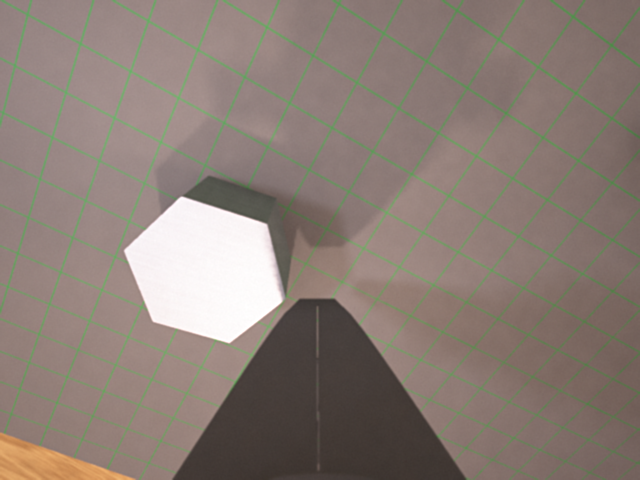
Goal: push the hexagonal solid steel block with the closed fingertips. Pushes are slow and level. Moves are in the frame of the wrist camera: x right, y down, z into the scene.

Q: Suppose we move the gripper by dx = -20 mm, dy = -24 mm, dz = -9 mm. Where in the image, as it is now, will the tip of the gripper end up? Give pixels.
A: [272, 255]

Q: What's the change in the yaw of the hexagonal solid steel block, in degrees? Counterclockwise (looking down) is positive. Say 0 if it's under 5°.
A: 25
